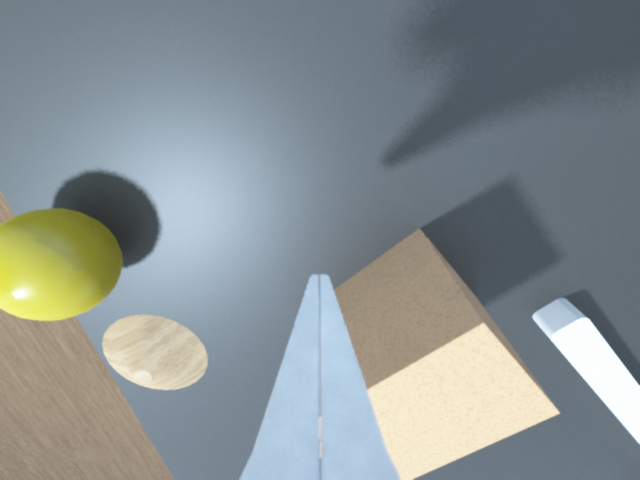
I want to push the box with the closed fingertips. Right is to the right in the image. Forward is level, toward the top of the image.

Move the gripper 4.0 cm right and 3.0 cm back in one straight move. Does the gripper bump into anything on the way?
Yes.

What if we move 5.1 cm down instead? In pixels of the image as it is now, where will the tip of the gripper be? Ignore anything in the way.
(319, 222)

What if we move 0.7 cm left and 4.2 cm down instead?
(304, 228)

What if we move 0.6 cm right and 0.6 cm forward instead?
(336, 264)

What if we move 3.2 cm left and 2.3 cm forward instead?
(218, 218)
